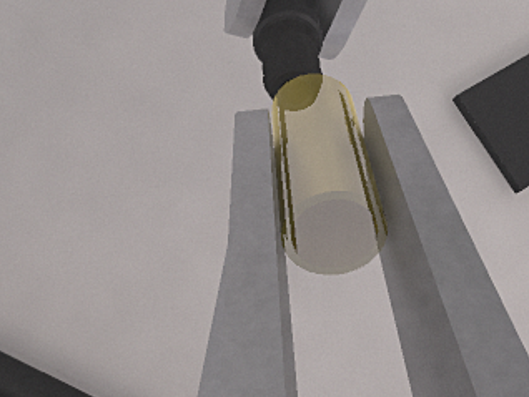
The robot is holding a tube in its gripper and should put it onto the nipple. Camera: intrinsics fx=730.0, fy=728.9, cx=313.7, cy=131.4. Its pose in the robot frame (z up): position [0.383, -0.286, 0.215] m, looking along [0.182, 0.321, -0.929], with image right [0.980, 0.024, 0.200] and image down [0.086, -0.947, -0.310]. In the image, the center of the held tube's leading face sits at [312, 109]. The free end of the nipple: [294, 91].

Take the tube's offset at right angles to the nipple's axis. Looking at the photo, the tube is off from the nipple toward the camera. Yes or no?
Yes
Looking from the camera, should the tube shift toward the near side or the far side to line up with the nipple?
Far side
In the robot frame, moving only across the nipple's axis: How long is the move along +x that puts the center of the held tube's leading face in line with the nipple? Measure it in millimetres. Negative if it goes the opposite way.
-2.1
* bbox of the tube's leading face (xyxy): [271, 73, 353, 144]
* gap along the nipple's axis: 7.2 mm
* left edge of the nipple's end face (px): [270, 95]
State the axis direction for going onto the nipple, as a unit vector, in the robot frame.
[0.00, 0.82, -0.57]
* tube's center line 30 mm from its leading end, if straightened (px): [335, 249]
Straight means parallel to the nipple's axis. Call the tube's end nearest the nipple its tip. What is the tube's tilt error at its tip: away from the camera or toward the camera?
The tip is off by 6° away from the camera.
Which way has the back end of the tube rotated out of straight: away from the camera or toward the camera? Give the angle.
Toward the camera, 6°
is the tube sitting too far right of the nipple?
yes
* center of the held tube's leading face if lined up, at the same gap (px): [298, 117]
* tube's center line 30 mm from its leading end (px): [334, 230]
